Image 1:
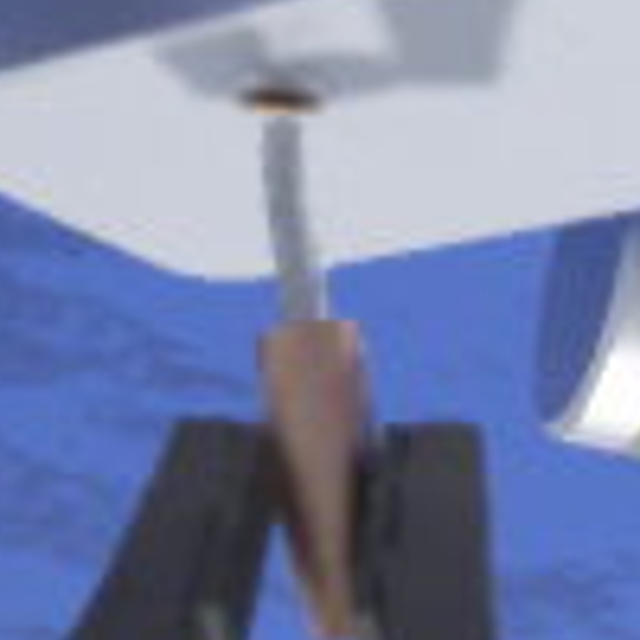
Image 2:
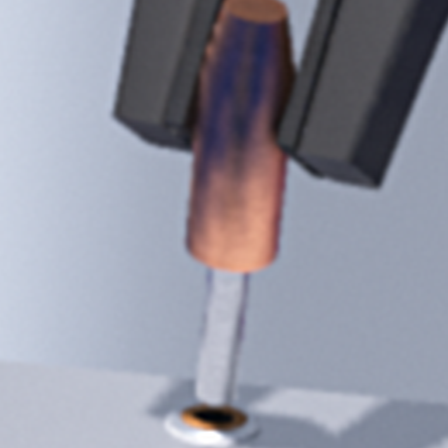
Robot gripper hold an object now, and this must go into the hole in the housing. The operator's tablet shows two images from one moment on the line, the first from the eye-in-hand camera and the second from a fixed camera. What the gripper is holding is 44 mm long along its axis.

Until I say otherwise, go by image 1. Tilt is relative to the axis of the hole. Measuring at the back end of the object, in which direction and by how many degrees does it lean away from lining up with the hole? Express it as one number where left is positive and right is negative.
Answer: -9°

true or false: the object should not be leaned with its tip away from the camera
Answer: false

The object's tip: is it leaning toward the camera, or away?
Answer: toward

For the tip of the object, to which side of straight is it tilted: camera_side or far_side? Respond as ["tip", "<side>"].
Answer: ["tip", "camera_side"]
